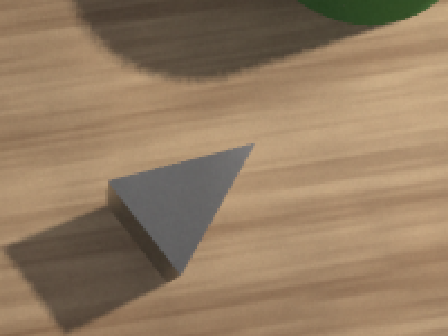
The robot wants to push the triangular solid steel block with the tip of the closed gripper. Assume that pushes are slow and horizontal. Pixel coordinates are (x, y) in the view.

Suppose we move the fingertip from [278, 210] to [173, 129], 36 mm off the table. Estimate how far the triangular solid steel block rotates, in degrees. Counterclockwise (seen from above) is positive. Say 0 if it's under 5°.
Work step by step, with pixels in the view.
In the view, it goes mostly left.
The center of mass is at [174, 210]. Projected to the push's height, it's at [179, 202].
The push's line passes above the center of mass.
Pushing left, above the center of mass, turns it counterclockwise.
Answer: 62
